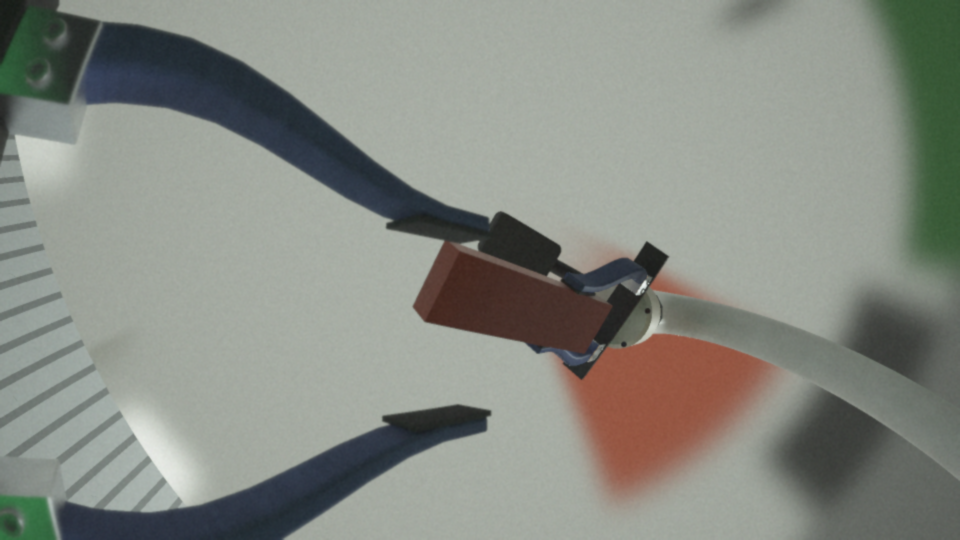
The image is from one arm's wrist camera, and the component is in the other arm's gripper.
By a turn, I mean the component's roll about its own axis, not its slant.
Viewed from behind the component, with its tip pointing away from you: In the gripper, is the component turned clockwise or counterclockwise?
clockwise
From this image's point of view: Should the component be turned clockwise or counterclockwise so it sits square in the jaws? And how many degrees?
6 degrees clockwise
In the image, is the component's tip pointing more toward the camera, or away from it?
toward
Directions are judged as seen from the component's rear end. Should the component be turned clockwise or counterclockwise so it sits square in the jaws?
counterclockwise
